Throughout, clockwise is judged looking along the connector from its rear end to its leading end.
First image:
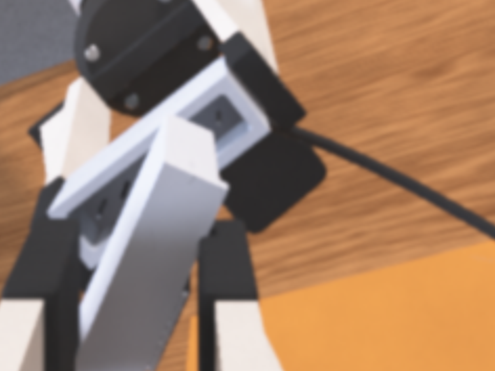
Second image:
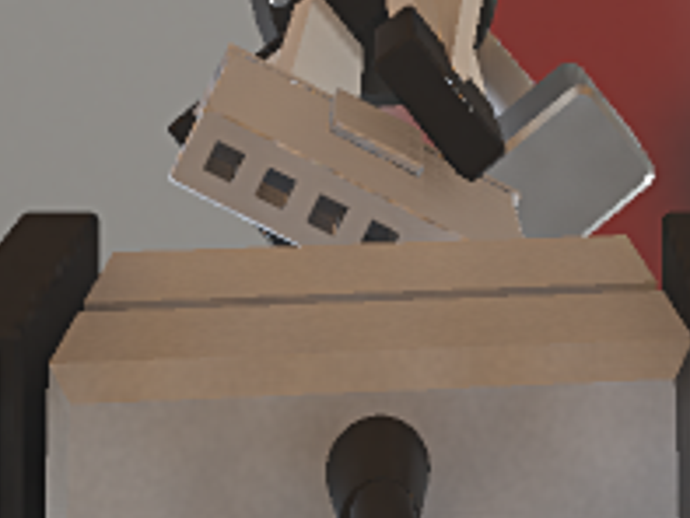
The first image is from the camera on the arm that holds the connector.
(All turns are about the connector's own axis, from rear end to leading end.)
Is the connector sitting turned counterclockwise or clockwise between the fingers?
clockwise

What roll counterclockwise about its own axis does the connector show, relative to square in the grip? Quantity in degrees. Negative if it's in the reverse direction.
-23.7
